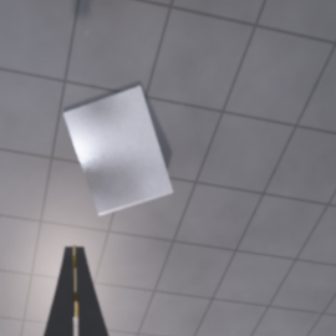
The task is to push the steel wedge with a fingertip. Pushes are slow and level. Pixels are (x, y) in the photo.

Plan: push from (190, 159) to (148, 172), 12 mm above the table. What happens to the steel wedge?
It slides, and turns clockwise by about 15° (seen from above).
